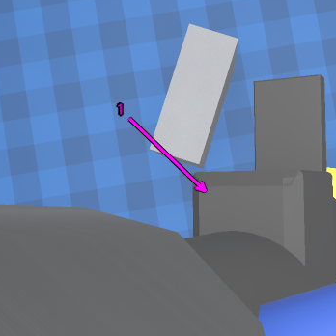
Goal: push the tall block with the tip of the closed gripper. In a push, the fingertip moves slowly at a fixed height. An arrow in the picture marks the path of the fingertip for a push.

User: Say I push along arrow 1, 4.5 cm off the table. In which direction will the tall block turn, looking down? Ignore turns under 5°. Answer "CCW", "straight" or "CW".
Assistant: CCW
